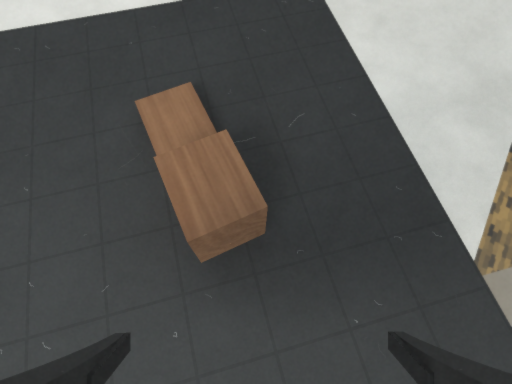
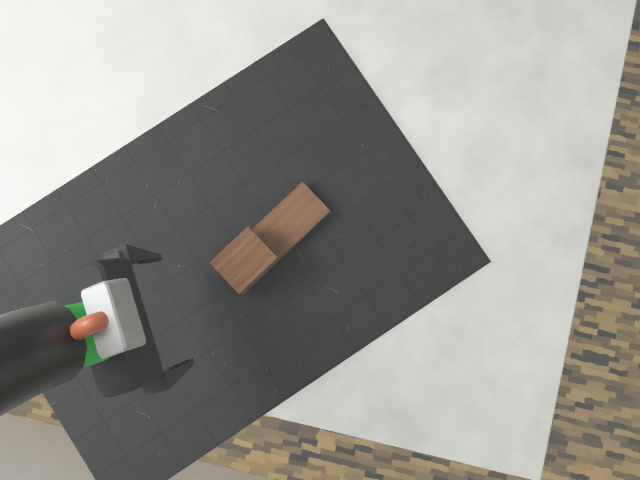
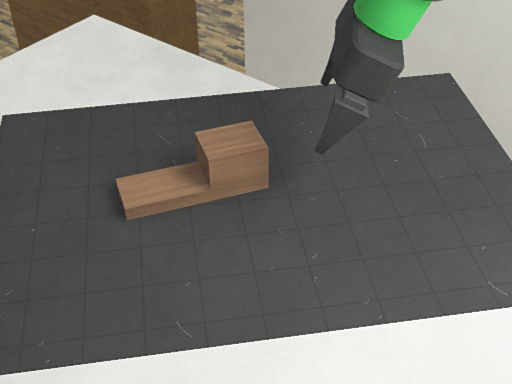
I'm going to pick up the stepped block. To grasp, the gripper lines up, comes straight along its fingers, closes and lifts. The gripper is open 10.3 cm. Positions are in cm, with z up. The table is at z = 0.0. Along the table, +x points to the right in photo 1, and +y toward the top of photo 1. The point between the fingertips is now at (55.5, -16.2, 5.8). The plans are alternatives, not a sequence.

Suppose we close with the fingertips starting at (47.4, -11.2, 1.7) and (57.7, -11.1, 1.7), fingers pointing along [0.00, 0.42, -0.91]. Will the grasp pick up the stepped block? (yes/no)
no

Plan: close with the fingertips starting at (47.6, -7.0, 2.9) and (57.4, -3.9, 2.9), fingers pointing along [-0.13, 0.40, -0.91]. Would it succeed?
Yes
